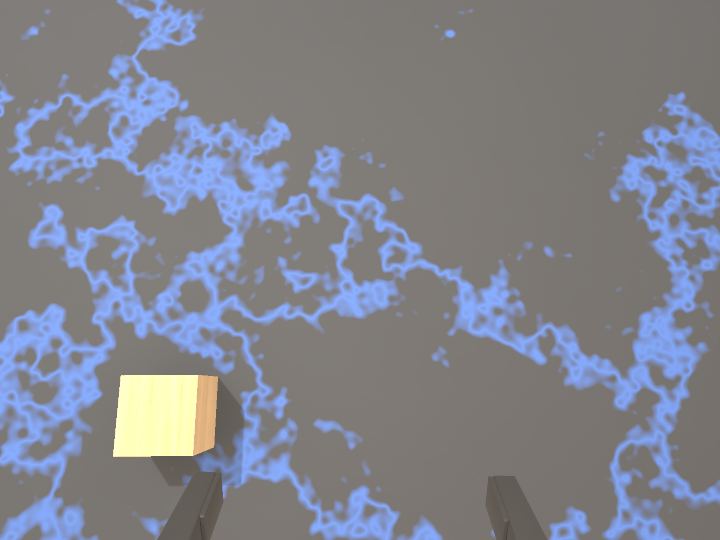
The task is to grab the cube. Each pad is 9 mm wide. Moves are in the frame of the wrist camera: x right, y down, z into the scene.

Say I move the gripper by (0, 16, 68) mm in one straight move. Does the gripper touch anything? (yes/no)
yes

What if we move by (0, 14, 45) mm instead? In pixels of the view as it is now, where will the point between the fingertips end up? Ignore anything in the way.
(356, 473)
